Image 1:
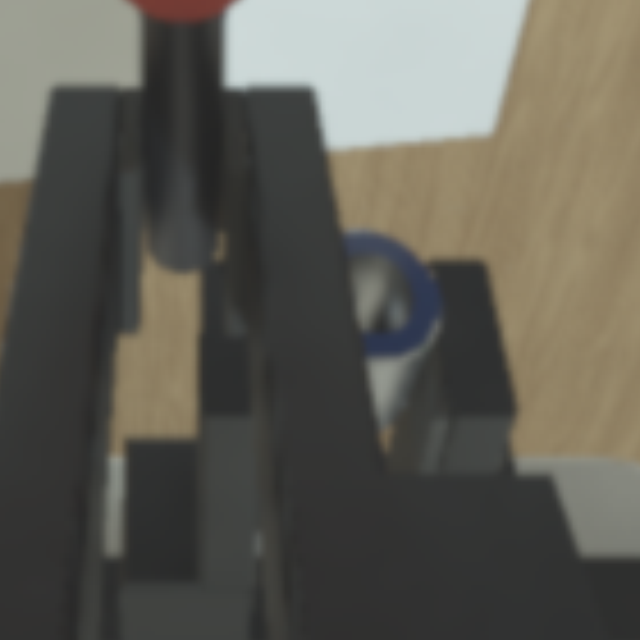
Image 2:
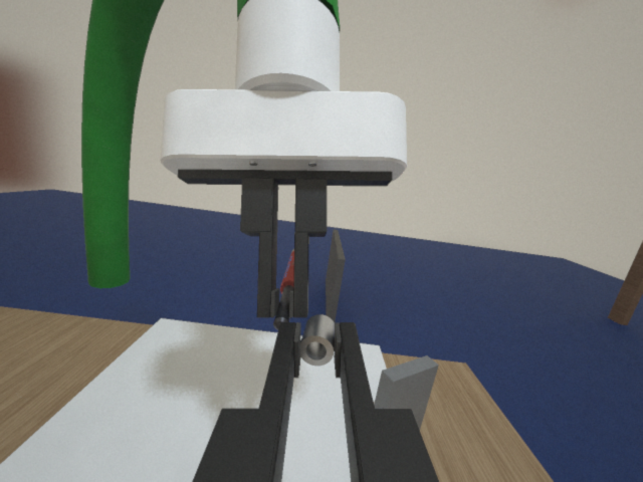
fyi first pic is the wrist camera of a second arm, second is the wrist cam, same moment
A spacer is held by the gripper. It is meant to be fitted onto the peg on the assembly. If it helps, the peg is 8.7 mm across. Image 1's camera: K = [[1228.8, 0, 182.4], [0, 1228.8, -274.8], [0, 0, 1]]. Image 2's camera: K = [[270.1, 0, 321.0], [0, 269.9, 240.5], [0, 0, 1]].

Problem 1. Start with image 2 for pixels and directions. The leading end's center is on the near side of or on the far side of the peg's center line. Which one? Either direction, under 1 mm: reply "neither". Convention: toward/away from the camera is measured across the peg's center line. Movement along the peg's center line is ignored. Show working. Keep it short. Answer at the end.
Image 2: leading end at [320, 328], peg at [280, 325]
Image 1: leading end at [372, 291], peg at [182, 246]
Let g be the gap along the axis, d the offset away from image 2's camera, and s the offset to the right in image 2
s ≈ 21.9 mm
In image 2 it looks -3.2 mm out along the axis: 0.55 g + 0.83 d - 0.1 s = -3.2
In image 1 it looks 4.9 mm out along the axis: 0.52 g - 0.85 d - 0.1 s = 4.9
Solving: g = 5.6 mm, d = -4.9 mm
Final answer: near side
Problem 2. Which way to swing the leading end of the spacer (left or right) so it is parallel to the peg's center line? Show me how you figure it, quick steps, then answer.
Leading end at [320, 328]
10 mm back along its center line: [318, 339]
If it were straight, that would be at [320, 339]
The difference has a component of 2.3 px left
At about 1.98 px/mm, that's 2.3 / 1.98 = 1.2 mm
Its back end leans asin(1.2 / 10) = 7° that way, so its leading end points right
Final answer: left
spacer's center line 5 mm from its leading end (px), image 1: [363, 314]
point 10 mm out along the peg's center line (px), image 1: [182, 292]
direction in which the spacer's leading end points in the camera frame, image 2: [0.11, -0.26, 0.96]
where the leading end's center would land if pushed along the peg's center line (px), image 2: [320, 322]
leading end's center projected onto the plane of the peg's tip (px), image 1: [376, 265]
